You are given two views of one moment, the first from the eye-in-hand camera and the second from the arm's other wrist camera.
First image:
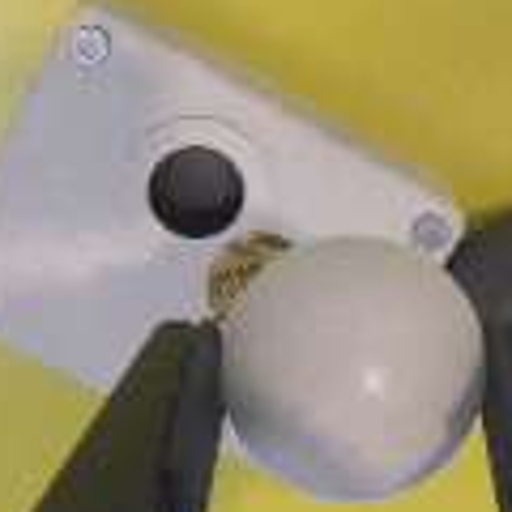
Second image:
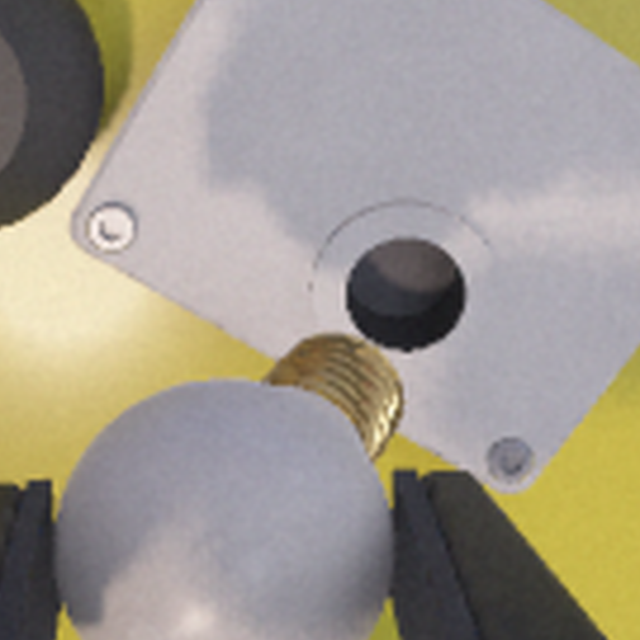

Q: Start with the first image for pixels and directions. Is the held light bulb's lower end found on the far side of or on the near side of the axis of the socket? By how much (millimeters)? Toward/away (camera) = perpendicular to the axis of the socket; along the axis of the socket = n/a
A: 0.0 mm

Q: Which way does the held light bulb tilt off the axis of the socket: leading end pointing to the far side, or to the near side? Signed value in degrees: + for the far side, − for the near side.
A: 6

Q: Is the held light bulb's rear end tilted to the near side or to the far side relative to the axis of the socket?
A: Near side
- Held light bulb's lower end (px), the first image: (254, 281)
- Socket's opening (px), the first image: (196, 192)
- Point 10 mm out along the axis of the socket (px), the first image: (193, 214)
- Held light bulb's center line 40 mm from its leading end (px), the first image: (390, 401)
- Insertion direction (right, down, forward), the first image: [-0.09, -0.42, 0.90]
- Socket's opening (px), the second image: (406, 295)
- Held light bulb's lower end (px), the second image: (342, 390)
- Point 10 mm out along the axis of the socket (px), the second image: (411, 321)
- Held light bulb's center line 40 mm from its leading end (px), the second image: (178, 609)
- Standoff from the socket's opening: 33.8 mm
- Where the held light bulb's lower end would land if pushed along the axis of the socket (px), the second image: (336, 289)
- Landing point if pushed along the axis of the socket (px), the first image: (252, 195)
